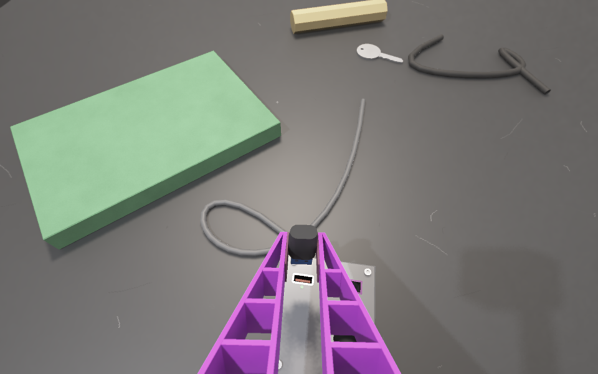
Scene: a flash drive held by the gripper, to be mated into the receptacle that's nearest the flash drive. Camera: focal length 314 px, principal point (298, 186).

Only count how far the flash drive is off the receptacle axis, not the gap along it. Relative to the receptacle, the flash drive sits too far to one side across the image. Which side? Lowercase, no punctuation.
left
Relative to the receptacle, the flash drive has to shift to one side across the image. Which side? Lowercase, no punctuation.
right
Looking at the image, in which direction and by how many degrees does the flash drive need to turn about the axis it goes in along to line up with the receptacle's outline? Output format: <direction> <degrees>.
clockwise 6.7
